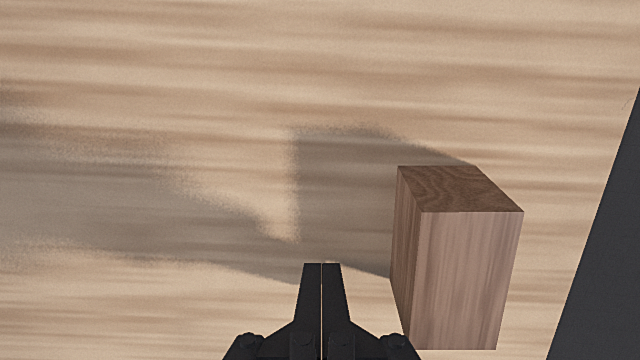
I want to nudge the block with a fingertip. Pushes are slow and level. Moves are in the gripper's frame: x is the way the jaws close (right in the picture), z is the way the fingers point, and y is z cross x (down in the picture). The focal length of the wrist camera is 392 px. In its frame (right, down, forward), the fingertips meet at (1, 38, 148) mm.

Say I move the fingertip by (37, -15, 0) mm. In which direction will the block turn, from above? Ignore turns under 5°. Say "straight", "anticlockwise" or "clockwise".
anticlockwise

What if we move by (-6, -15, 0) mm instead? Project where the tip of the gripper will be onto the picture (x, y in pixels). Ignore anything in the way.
(304, 246)

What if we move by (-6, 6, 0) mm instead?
(305, 292)
